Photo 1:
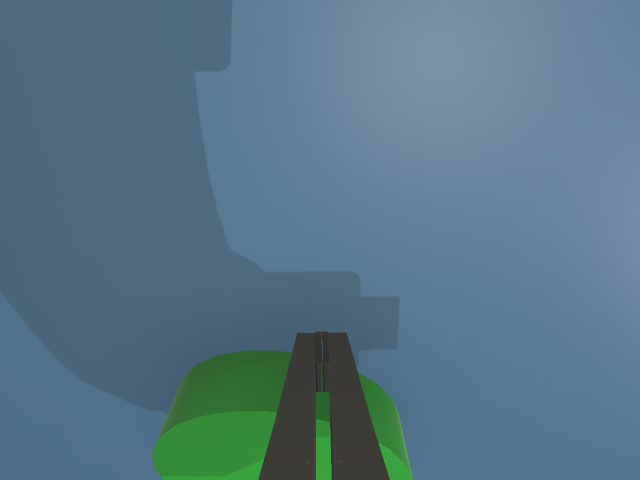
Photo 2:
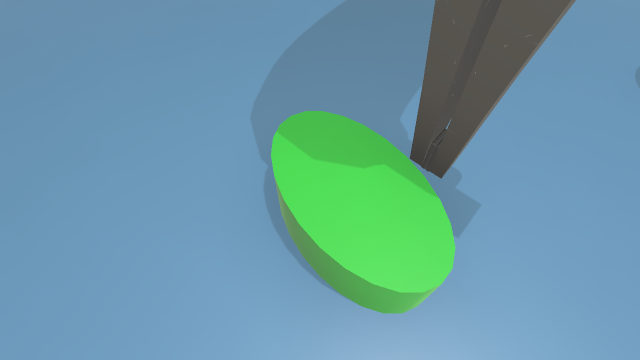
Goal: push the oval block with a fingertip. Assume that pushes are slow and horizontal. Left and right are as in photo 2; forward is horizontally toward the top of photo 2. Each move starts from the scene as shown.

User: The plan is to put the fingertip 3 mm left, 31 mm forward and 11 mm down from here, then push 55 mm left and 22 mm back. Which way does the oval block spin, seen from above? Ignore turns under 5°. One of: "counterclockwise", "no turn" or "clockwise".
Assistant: counterclockwise

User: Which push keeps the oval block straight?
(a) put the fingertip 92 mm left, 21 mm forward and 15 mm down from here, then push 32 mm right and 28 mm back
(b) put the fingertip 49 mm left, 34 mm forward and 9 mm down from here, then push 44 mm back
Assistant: (a)

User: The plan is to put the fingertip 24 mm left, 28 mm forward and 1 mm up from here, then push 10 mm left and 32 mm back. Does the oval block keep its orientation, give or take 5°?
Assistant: Yes.

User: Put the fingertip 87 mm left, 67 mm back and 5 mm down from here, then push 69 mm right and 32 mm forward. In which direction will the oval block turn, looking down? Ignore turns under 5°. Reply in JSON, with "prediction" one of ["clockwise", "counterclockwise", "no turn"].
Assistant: {"prediction": "counterclockwise"}

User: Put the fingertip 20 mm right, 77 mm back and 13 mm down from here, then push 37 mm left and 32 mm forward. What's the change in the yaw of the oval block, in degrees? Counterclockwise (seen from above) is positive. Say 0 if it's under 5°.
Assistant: 0

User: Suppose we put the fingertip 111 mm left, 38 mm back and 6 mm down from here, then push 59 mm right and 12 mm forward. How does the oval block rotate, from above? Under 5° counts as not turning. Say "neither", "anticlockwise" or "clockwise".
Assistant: neither

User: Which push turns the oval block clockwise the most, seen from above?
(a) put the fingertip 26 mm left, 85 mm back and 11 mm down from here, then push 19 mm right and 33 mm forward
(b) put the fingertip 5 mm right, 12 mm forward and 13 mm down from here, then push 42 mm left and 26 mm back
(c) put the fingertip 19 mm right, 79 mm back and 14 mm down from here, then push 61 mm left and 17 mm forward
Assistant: (c)

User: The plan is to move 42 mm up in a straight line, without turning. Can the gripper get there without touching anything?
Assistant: Yes

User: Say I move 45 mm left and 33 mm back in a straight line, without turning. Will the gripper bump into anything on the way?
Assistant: Yes.

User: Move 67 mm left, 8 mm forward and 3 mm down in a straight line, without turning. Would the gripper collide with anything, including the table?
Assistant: Yes
